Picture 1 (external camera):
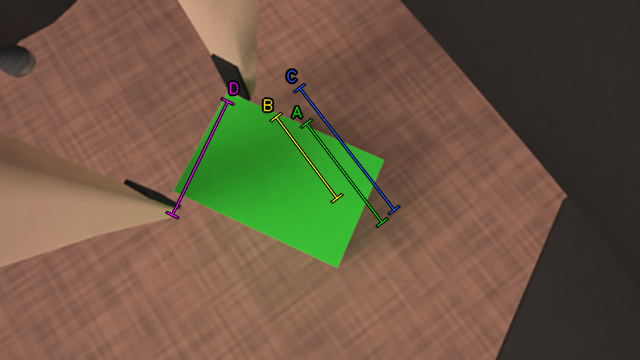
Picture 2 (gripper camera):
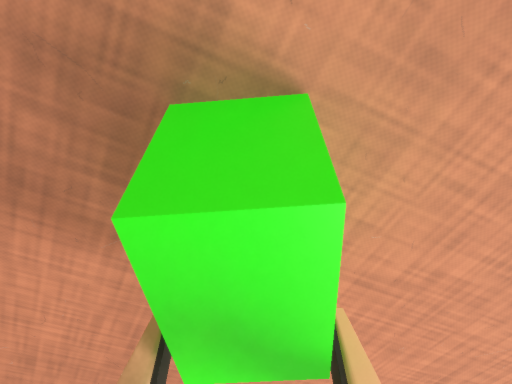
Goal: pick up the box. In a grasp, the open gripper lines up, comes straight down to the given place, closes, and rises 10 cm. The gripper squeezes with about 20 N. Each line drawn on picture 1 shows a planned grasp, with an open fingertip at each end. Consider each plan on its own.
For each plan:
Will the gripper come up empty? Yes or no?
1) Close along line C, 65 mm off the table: Yes
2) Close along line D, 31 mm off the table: Yes
